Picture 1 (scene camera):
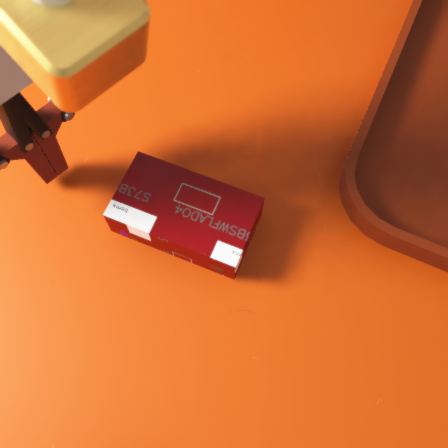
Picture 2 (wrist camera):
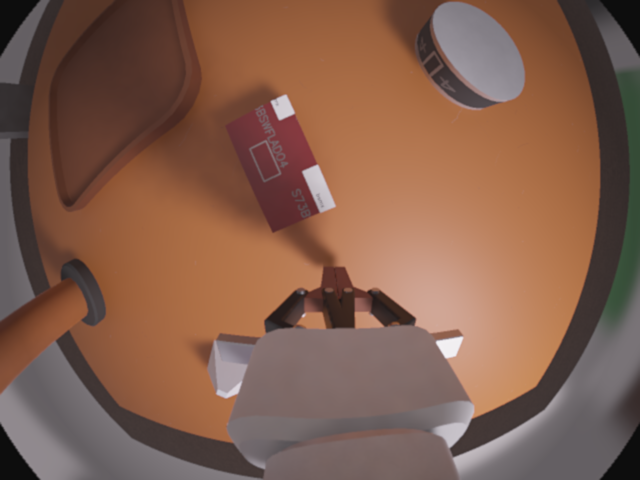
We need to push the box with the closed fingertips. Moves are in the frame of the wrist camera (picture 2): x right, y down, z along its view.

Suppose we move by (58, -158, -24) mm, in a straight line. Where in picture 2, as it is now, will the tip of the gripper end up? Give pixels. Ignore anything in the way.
(406, 69)

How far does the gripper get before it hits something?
About 67 mm

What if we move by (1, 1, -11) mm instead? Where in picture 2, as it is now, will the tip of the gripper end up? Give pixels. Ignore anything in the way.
(337, 275)

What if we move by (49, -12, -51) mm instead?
(432, 260)
